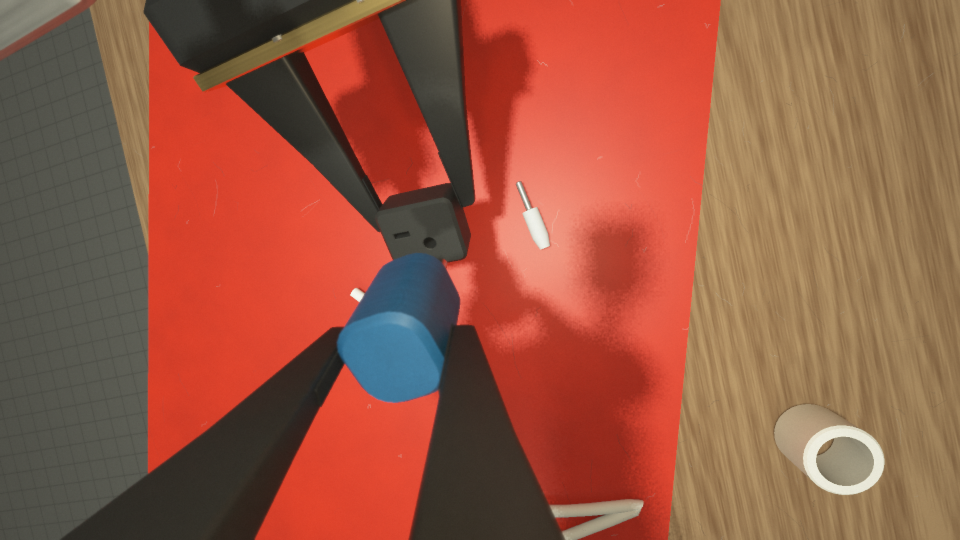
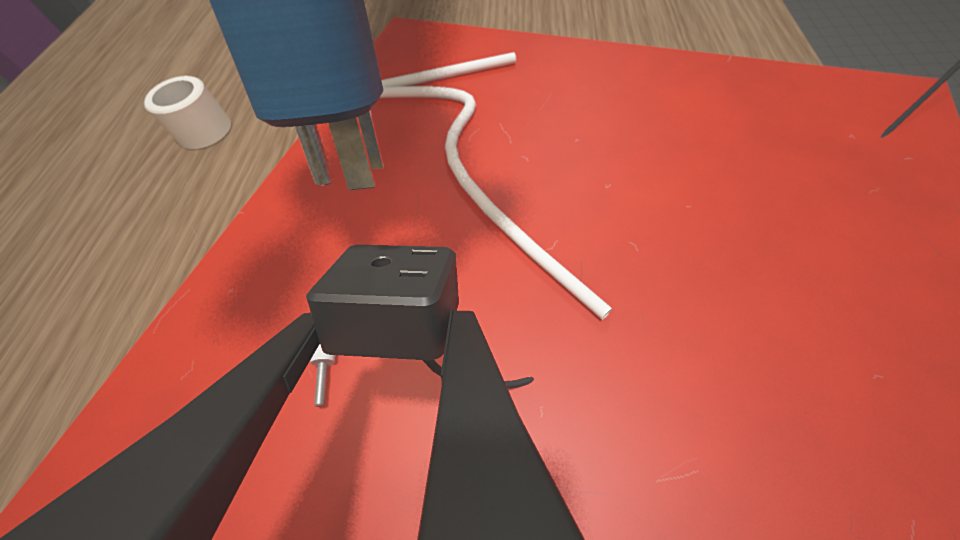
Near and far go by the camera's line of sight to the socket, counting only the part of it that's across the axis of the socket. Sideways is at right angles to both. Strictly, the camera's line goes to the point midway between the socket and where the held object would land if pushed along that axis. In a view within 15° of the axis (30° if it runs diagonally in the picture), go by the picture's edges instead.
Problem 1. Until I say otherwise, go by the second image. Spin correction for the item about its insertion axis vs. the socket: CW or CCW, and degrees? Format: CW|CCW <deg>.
CW 8

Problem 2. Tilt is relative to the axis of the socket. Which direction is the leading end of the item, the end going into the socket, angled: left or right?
right

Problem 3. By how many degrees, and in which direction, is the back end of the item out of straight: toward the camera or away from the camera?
4°, toward the camera

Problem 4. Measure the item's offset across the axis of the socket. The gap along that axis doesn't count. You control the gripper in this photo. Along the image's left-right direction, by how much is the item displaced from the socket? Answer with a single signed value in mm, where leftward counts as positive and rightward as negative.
+10.0 mm

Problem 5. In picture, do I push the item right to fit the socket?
Yes
